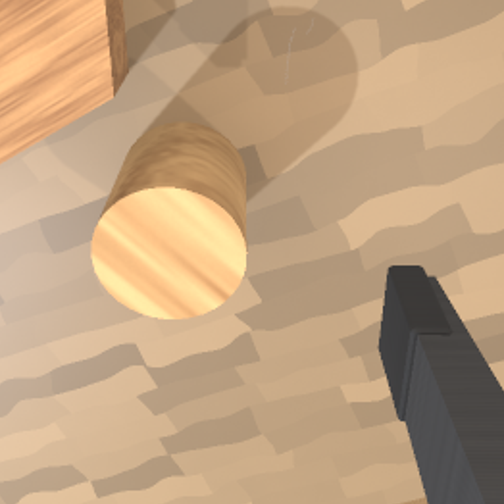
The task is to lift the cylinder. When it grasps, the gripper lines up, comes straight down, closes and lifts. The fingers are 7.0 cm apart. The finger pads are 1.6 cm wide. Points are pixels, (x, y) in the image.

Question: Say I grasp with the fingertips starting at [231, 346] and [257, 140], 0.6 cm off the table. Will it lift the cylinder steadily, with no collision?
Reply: No.
